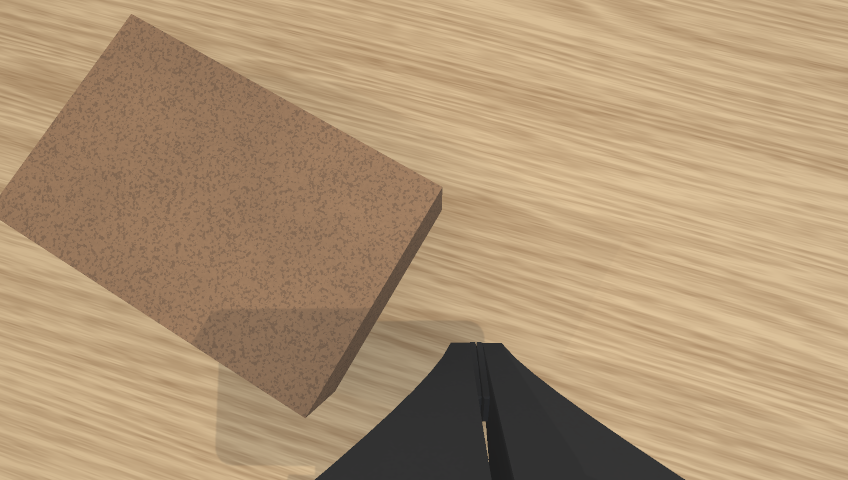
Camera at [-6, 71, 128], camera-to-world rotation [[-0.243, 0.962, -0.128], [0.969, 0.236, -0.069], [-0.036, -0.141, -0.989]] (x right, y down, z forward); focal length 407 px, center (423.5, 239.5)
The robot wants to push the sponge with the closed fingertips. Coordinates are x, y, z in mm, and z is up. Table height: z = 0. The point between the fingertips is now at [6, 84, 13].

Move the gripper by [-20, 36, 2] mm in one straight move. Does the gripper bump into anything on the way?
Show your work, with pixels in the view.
Path of the gripper's tip: [475, 353] to [621, 312]
Height above the table: 13 mm to 15 mm
Nothing is in the way.
Answer: No
